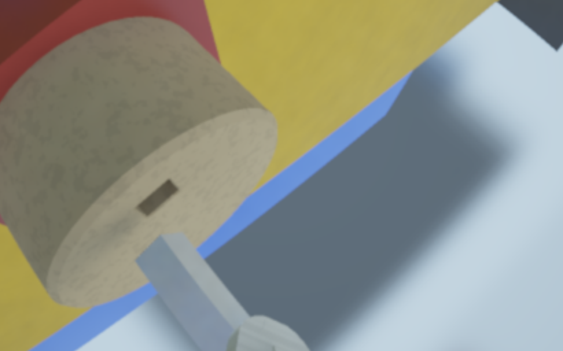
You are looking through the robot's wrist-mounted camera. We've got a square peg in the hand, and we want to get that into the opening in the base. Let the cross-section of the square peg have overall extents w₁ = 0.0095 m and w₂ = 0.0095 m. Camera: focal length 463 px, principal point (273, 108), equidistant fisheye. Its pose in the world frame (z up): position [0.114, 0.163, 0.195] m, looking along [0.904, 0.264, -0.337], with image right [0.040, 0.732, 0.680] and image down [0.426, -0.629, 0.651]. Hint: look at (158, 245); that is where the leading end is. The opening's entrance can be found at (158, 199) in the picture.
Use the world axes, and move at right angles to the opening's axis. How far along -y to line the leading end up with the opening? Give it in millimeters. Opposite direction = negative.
-6.8
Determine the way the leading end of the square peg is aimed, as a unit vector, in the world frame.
[0.00, 0.06, -1.00]
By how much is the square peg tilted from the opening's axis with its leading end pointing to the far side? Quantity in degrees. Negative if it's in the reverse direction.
0
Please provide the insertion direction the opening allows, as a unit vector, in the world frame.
[0.00, 0.00, -1.00]
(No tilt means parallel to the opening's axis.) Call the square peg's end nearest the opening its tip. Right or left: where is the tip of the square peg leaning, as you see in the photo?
right
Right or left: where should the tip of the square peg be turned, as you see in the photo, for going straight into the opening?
left
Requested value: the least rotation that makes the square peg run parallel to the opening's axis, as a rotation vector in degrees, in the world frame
[-3, 0, 0]
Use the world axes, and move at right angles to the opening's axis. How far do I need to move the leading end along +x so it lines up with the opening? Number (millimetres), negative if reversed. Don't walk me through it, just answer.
0.9
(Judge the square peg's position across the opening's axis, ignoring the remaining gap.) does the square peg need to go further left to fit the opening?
no
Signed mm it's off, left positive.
6.9 mm
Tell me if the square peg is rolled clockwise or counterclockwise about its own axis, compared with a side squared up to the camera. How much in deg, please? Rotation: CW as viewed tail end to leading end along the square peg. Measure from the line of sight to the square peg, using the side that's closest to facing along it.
Counterclockwise, 30 degrees
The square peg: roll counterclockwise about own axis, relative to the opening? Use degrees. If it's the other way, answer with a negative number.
22
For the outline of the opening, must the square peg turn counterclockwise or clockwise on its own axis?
Clockwise
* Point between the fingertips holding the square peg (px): (250, 345)
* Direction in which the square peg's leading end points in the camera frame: [-0.64, -0.68, 0.35]
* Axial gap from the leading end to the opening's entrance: 9.0 mm
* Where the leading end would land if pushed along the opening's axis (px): (135, 216)
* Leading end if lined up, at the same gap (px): (181, 227)
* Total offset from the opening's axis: 6.9 mm
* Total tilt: 3 degrees
